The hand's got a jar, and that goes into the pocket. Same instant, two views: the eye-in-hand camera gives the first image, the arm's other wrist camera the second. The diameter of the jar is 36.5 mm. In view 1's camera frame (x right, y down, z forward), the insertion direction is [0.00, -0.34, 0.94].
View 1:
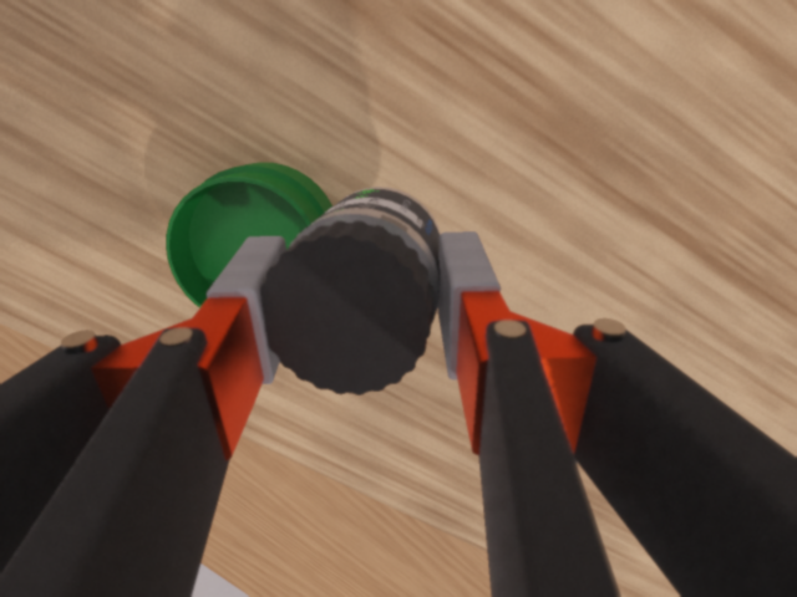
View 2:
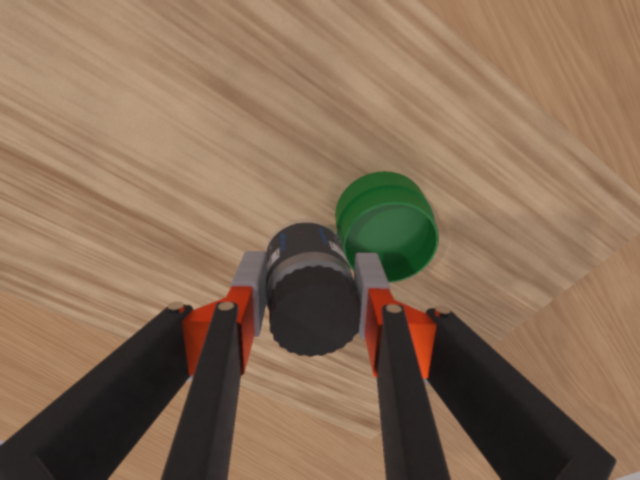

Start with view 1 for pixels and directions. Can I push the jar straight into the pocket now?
Not yet. Tilt the jar's rear end 7° right and 2° up in the image, pivoting on its leading end. Shift the jar 42.8 mm left and 3.3 mm down in the image. Then guide it straight in.
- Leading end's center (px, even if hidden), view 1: [382, 247]
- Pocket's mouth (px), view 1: [243, 256]
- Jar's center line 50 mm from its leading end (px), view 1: [345, 316]
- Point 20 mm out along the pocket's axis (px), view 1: [219, 275]
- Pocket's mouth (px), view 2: [390, 245]
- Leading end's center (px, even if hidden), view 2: [303, 250]
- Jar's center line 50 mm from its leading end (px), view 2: [316, 319]
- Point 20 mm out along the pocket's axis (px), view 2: [398, 269]
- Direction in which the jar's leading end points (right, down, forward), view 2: [-0.13, -0.49, 0.86]
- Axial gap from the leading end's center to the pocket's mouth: 2.2 mm
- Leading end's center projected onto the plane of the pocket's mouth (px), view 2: [303, 247]
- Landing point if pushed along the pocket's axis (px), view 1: [382, 245]
